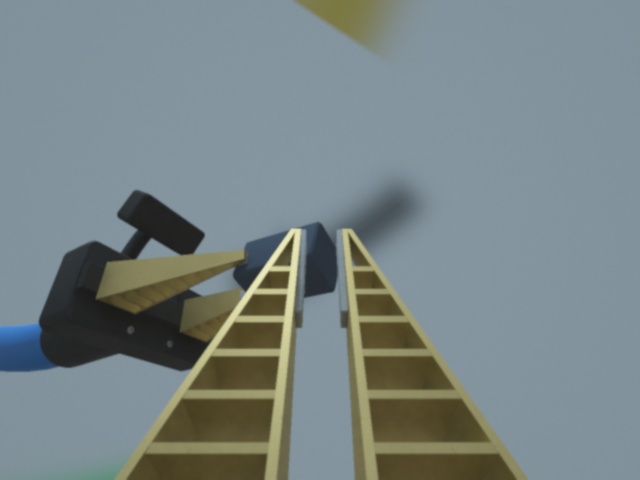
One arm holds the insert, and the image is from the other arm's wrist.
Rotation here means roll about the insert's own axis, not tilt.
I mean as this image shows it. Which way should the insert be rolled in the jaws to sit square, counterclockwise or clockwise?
counterclockwise
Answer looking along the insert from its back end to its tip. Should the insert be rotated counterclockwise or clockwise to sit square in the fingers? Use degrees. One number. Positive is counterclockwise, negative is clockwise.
-17
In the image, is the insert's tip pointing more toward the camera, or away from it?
toward
